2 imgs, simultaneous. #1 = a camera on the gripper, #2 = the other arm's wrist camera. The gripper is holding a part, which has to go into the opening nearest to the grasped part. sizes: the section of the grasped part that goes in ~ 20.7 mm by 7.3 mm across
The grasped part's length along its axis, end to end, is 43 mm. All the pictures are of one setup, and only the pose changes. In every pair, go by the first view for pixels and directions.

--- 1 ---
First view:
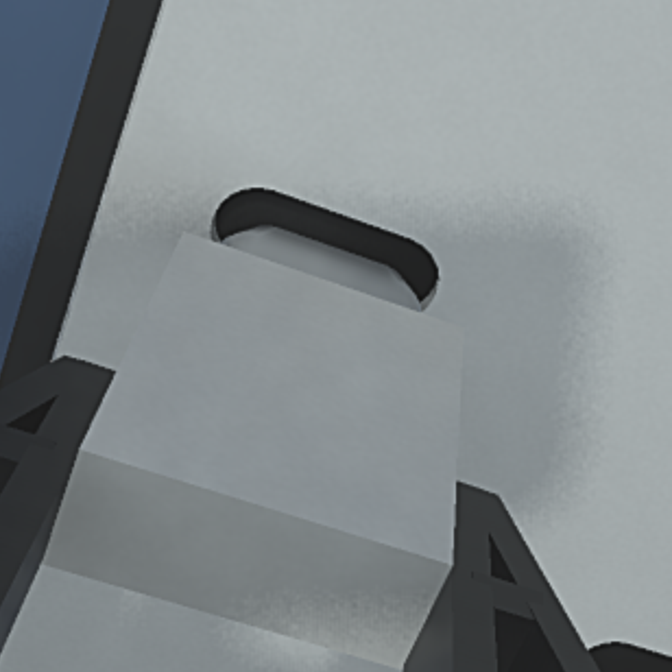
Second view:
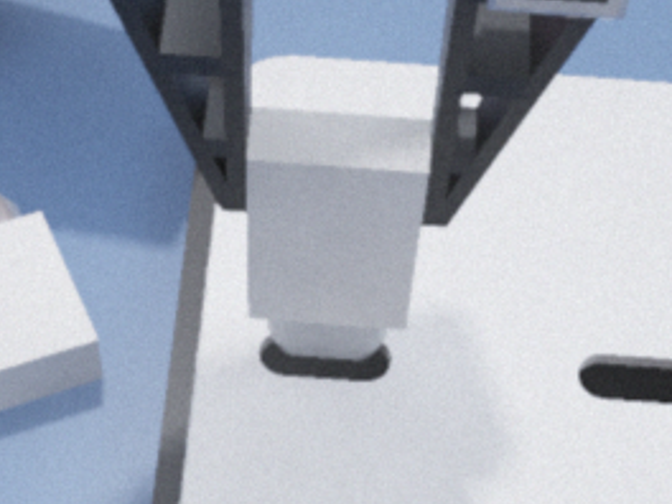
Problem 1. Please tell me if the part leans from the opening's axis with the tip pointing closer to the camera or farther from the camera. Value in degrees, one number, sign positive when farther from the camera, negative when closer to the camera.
0
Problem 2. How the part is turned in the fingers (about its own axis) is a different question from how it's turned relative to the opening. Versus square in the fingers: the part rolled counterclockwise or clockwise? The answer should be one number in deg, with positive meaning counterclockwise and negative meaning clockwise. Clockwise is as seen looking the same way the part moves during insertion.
0
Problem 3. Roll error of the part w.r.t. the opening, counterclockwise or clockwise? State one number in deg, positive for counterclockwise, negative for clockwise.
0
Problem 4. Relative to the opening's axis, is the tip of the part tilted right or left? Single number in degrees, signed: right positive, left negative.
0
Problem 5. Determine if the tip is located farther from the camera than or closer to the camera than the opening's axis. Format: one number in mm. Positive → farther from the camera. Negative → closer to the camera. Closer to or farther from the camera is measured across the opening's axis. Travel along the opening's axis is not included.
0
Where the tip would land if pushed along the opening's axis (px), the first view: (325, 256)
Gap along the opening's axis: 3 mm

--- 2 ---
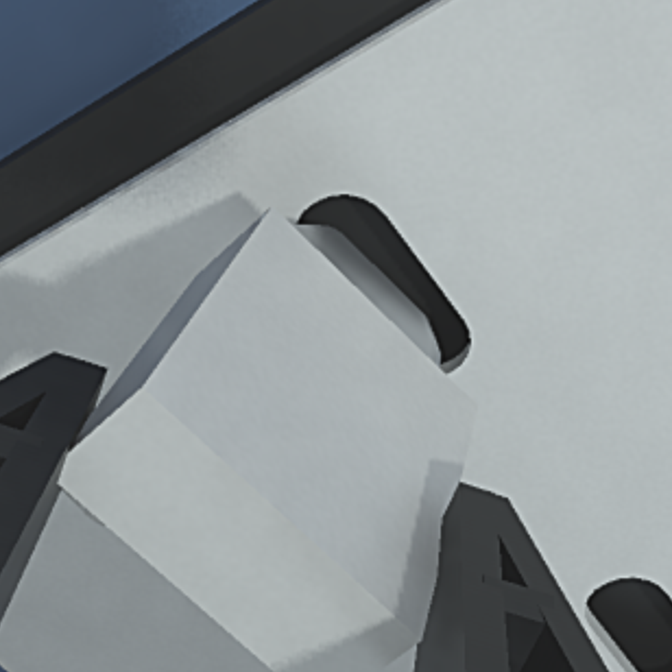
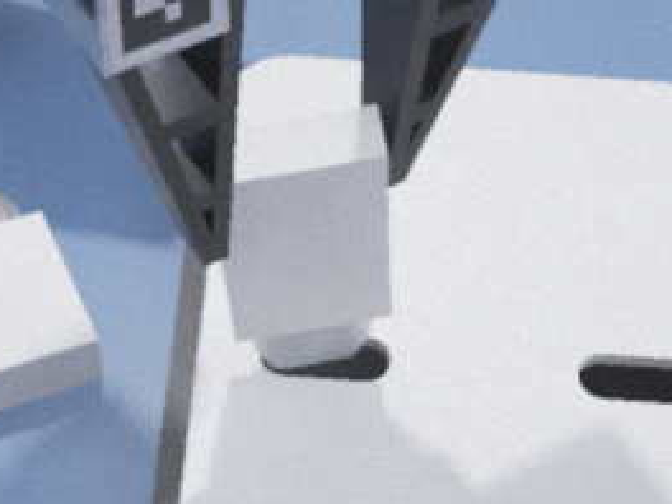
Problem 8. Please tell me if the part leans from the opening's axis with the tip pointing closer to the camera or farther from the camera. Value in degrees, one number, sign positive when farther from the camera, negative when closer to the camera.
4
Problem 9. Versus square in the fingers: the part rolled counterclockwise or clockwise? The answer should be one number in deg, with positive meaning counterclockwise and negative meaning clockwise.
-24
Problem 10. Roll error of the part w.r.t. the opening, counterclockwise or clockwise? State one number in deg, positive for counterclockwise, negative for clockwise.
12
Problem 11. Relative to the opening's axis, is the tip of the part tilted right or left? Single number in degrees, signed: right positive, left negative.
5
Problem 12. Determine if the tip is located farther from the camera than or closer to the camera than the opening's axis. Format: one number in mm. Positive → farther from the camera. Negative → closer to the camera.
-1
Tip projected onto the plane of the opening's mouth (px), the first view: (365, 279)
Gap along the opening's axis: 2 mm
